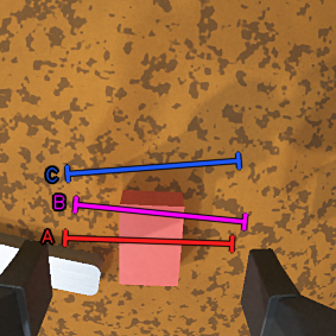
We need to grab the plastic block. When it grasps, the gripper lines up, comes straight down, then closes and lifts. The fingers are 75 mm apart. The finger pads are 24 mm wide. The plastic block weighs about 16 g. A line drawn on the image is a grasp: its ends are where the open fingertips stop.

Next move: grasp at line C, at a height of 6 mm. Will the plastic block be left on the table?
Yes.
